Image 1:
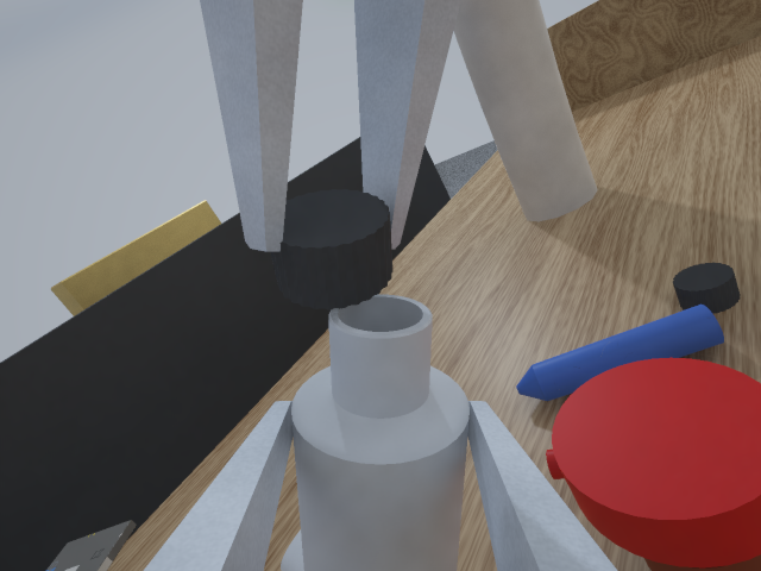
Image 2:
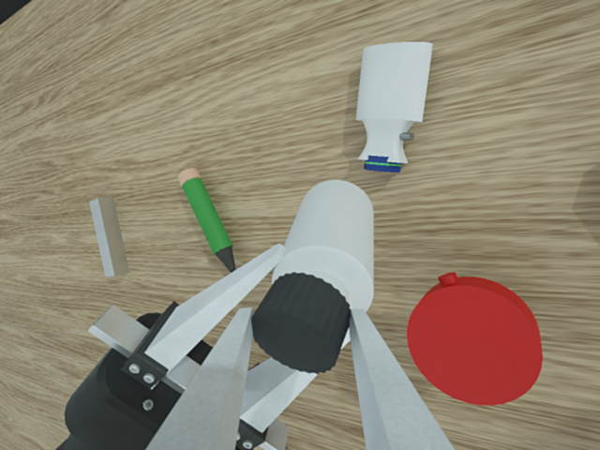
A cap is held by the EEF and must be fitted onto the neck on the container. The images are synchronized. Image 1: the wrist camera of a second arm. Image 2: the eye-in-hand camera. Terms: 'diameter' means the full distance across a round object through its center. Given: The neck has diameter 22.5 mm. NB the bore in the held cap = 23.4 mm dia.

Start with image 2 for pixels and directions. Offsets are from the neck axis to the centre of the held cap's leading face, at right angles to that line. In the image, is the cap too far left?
Yes
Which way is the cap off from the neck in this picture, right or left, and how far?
Left, 3 mm
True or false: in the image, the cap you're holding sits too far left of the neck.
True
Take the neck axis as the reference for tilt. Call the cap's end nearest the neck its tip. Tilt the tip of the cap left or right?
Left
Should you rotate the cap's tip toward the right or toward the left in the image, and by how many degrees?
Toward the left, 11°
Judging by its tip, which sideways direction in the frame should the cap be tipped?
Left
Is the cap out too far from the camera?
No
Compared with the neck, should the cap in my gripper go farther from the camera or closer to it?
It should go farther from the camera.
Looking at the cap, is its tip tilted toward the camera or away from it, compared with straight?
toward
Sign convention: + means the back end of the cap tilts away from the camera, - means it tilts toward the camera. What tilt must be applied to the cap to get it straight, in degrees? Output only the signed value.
-11
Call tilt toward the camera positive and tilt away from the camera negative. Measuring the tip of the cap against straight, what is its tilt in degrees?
+11°
